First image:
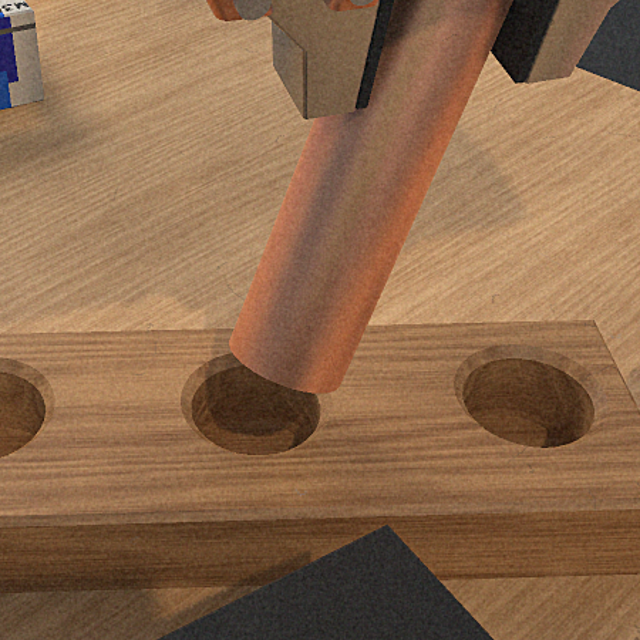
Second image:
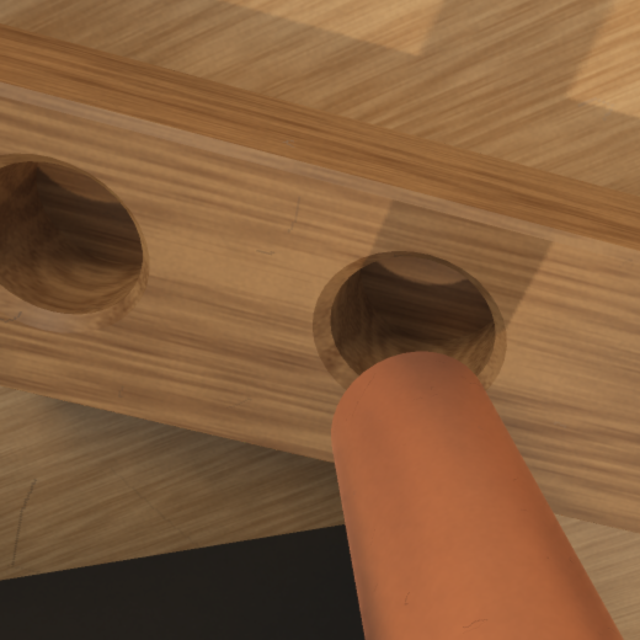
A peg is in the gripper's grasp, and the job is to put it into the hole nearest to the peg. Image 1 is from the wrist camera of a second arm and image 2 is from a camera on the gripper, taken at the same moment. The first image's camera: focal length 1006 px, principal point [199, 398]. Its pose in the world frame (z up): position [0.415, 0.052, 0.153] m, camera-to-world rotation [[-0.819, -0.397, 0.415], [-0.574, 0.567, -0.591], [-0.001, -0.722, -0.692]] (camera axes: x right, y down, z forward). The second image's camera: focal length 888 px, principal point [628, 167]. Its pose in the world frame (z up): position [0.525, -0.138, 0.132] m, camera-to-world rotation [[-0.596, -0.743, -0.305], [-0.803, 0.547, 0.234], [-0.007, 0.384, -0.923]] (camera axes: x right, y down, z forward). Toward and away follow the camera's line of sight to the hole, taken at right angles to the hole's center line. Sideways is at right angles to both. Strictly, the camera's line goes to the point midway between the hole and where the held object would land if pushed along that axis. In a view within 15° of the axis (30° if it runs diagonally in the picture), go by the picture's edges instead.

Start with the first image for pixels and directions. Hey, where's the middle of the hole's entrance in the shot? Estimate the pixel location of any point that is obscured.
[256, 400]
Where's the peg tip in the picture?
[285, 361]
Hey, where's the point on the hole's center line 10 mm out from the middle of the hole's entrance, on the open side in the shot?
[258, 361]
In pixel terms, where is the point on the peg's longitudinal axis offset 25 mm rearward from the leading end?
[338, 233]
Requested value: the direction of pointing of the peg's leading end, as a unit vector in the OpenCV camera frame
[-0.32, 0.84, 0.43]
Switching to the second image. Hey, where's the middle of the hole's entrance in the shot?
[409, 336]
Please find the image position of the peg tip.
[412, 424]
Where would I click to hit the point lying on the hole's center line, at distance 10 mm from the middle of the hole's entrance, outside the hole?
[393, 377]
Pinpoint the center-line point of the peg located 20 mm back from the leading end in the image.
[440, 504]
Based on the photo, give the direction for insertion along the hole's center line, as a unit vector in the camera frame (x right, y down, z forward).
[0.01, -0.38, 0.92]
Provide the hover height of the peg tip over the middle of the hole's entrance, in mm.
13.4
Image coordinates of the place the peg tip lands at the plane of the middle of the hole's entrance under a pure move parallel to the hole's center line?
[433, 366]
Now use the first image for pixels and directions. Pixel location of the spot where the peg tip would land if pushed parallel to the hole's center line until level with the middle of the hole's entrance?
[281, 415]
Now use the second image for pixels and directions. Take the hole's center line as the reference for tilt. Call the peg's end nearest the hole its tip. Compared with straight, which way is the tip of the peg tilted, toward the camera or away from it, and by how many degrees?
Away from the camera, 18°
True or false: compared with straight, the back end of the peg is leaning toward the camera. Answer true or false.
true
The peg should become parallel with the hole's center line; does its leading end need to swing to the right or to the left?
right
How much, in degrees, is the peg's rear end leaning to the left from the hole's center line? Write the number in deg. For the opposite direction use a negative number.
-18
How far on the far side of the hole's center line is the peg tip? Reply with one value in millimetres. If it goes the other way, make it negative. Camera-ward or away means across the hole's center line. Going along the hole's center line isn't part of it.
3.7
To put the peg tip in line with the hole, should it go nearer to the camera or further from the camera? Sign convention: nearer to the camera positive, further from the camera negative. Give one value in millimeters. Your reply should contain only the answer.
3.7
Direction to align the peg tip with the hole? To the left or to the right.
left
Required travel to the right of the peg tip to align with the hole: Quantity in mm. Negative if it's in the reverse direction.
-4.8
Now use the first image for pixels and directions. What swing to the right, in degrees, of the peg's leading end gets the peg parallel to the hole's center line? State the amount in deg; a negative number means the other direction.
17
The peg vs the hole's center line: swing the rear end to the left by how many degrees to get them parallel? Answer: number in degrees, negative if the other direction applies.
17
